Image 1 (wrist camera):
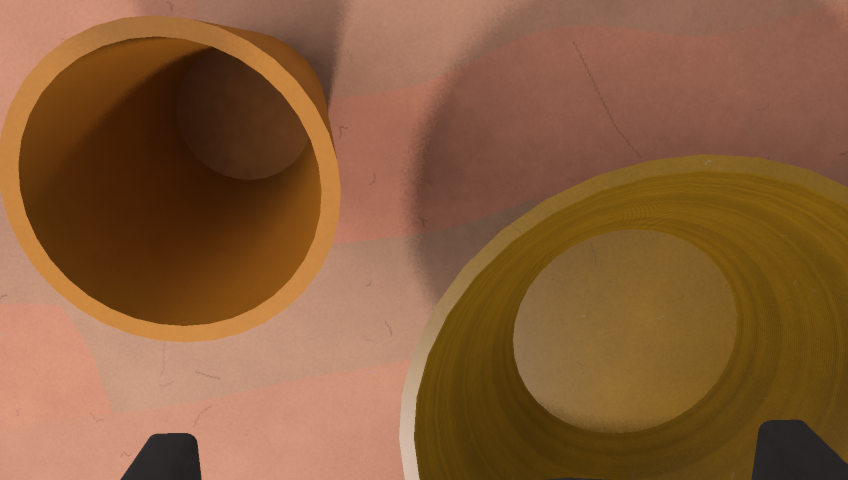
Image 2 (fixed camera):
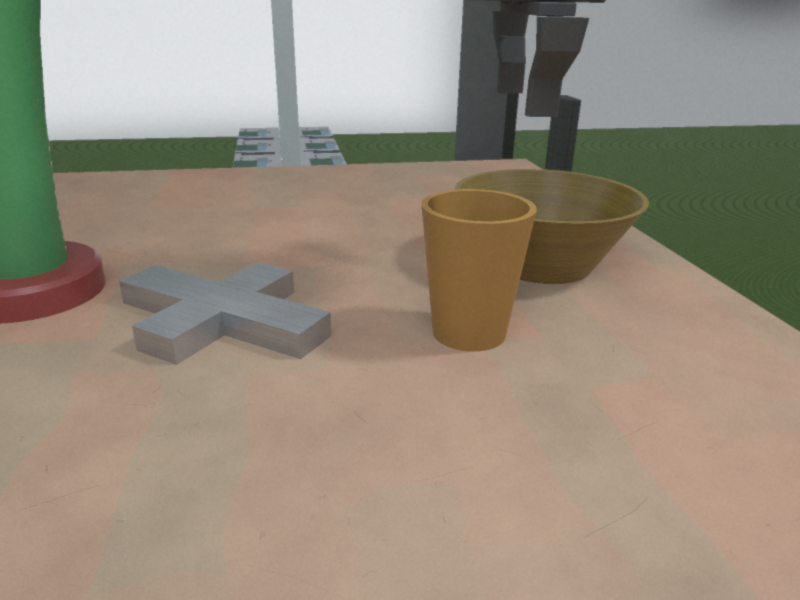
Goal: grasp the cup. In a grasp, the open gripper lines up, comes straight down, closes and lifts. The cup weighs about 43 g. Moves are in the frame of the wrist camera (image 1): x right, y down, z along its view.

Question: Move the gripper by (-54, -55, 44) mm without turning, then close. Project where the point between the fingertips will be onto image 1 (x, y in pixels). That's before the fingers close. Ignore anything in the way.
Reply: (190, 131)

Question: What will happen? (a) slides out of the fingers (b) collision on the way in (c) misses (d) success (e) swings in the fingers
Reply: d

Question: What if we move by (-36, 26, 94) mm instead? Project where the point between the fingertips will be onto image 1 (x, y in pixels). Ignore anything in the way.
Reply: (316, 472)

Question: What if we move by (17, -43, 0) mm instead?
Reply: (598, 178)
